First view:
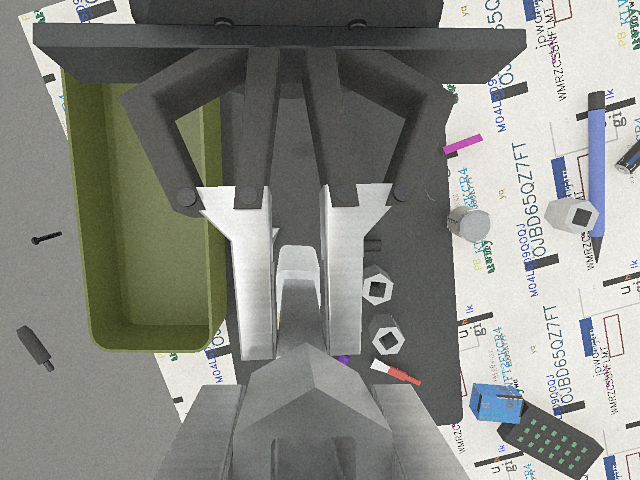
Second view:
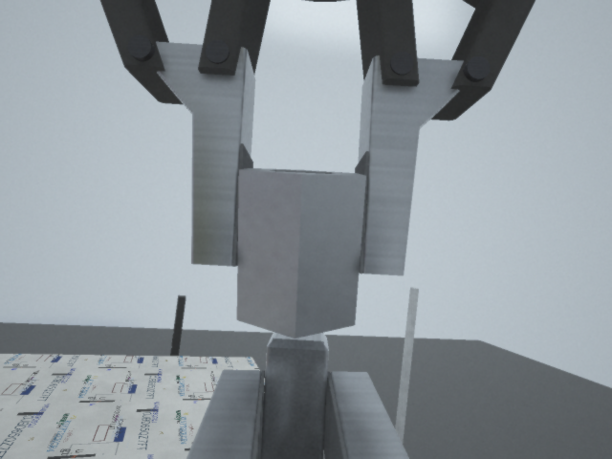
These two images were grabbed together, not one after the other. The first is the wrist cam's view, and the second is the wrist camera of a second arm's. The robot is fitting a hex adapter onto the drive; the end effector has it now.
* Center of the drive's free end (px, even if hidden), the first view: (300, 384)
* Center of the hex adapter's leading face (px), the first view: (304, 403)
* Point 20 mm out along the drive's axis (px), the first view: (302, 441)
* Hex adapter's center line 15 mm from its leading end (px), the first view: (308, 433)
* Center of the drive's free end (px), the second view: (299, 334)
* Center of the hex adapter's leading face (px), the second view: (296, 310)
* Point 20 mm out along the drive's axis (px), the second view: (304, 243)
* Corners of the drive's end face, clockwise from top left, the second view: (277, 327), (322, 330), (323, 341), (272, 338)
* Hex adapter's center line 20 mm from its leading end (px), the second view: (300, 222)
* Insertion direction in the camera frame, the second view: [-0.06, 1.00, -0.05]
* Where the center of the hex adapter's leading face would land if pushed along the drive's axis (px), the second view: (295, 332)
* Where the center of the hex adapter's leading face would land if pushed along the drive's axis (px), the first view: (304, 391)
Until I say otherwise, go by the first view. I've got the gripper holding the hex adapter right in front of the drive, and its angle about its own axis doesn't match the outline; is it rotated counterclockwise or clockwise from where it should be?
It's rotated 1.6° counterclockwise from where it should be.
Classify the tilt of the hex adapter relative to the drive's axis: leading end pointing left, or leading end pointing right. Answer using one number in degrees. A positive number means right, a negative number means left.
-1.4
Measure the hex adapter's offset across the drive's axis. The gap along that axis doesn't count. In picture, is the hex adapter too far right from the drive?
Yes
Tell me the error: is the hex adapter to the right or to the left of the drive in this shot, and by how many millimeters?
To the right, 0.7 millimeters
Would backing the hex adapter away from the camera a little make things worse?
Yes
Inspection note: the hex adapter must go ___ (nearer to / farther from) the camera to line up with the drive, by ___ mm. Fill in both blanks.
Nearer to, 2.0 mm
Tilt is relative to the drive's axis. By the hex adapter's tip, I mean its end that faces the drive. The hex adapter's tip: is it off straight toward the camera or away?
Away, by 13.2°.
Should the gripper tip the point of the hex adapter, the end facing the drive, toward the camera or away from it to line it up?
Toward the camera
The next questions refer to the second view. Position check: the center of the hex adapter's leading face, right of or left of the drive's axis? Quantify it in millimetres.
0.8 mm left
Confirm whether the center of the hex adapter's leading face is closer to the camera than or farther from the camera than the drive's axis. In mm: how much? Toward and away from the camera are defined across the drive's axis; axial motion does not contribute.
1.9 mm farther
